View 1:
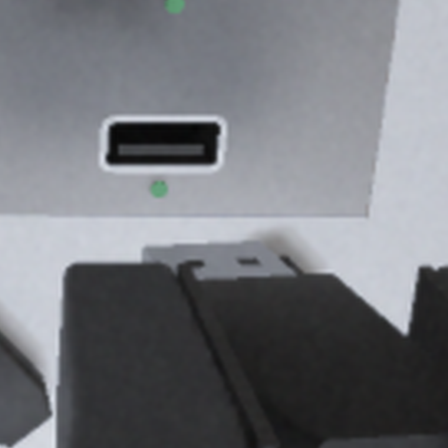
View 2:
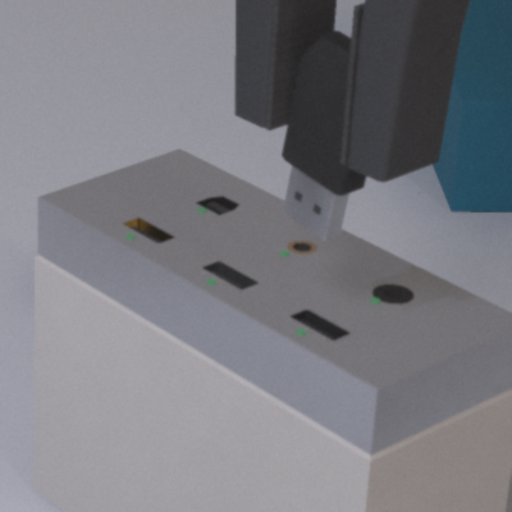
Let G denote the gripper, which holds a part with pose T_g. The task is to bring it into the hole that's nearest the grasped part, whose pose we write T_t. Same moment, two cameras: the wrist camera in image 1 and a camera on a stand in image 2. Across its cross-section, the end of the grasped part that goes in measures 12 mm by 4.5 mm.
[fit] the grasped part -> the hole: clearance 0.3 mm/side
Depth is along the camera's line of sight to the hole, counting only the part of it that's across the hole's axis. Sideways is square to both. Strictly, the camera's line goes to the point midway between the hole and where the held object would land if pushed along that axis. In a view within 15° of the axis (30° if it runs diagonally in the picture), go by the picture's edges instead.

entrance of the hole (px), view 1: [162, 144]
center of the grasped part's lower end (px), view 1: [199, 263]
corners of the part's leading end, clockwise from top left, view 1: [141, 245], [260, 239], [255, 281], [138, 287]
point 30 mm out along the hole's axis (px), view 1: [213, 232]
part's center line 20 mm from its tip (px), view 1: [277, 347]
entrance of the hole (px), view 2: [320, 324]
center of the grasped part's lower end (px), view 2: [310, 223]
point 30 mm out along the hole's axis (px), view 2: [331, 193]
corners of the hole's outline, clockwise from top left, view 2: [288, 316], [306, 309], [351, 333], [333, 341]
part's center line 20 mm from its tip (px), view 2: [329, 138]
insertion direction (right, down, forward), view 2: [0.03, 0.89, 0.46]
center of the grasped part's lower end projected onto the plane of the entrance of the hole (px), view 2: [302, 332]
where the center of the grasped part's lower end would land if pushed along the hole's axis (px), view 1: [159, 186]
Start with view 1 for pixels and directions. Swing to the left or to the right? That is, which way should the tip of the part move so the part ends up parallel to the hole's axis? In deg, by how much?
right, 7 degrees
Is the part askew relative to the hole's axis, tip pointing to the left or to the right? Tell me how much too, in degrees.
left, 7 degrees
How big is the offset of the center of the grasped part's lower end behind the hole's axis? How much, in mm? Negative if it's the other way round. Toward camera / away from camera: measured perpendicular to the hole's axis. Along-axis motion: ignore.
4.4
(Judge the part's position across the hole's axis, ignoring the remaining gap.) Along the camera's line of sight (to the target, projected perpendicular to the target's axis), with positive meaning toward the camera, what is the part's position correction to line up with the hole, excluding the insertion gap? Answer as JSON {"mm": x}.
{"mm": 4.4}
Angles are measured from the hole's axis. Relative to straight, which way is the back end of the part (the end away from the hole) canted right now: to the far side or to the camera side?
Far side
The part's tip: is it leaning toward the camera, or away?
toward
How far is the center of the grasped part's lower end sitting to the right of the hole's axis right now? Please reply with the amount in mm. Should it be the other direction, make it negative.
-2.6
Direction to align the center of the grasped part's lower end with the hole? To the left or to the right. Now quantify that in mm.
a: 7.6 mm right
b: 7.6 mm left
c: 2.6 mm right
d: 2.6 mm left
c
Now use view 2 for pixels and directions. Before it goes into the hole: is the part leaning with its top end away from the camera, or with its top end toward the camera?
toward
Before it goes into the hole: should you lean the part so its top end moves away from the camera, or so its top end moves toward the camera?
away
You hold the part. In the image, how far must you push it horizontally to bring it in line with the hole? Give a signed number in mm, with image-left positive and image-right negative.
-3.4 mm
